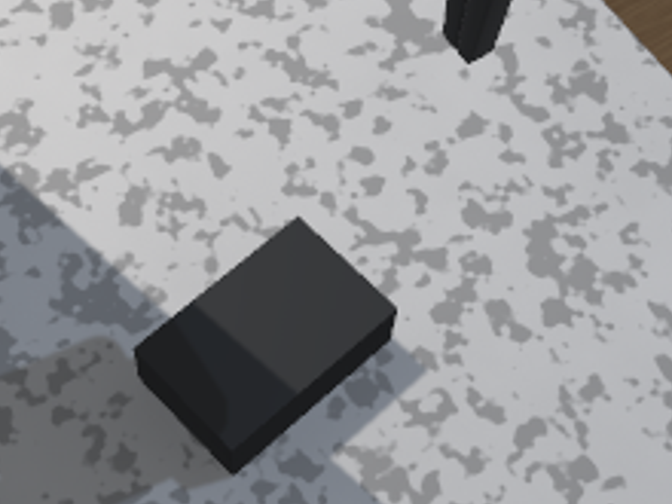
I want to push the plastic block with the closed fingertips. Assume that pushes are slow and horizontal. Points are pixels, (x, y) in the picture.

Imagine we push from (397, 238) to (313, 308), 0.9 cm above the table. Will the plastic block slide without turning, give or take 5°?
Yes.
